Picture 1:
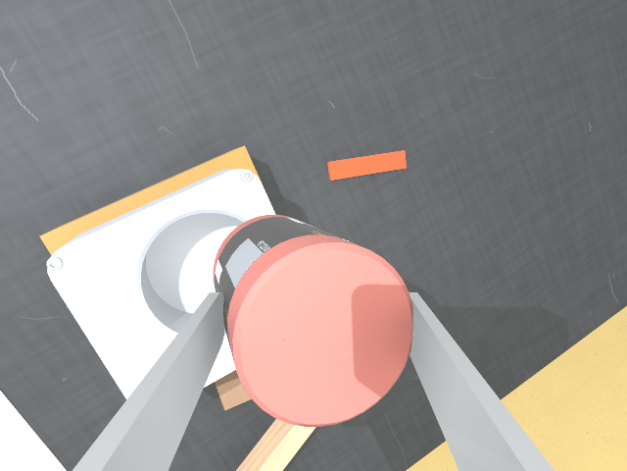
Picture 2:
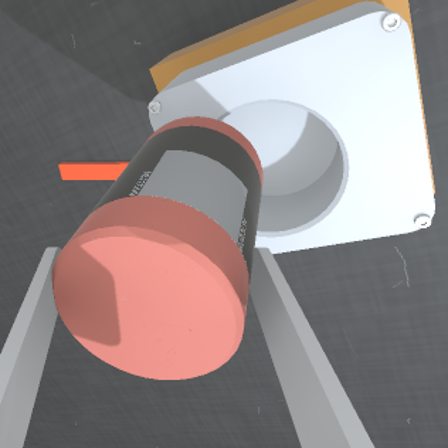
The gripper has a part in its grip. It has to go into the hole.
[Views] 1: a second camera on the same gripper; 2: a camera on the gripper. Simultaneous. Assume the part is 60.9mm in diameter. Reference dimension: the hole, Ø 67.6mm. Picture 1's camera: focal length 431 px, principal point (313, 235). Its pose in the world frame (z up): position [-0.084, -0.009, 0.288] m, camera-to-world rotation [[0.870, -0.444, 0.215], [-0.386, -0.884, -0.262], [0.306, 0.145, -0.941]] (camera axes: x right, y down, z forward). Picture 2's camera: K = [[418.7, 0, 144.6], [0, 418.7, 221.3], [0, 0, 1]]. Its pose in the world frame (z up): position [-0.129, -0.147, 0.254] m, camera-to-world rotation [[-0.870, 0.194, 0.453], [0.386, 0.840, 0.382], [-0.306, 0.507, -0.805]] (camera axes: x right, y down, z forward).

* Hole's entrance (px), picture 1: (210, 277)
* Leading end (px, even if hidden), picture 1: (271, 271)
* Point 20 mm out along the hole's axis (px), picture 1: (213, 287)
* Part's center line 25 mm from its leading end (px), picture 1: (281, 283)
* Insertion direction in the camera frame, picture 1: [-0.31, -0.14, 0.94]
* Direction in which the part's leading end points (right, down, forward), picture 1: [-0.28, -0.14, 0.95]
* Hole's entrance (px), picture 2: (266, 174)
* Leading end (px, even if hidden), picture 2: (198, 176)
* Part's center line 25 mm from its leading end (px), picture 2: (188, 200)
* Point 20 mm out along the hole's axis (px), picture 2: (263, 193)
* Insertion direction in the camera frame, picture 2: [0.31, -0.51, 0.81]
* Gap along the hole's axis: 0.71 cm
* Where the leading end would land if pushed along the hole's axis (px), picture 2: (201, 170)
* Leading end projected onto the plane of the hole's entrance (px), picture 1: (268, 268)

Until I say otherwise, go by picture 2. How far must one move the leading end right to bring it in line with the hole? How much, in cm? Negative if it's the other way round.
3.04

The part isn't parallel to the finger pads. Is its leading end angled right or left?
Right

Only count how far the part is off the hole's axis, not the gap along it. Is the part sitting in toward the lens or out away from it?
out

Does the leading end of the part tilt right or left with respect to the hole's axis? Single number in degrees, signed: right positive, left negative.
-1

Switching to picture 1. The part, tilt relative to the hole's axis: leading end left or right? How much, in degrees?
Right, 1°

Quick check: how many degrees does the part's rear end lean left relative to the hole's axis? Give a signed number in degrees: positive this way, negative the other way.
1
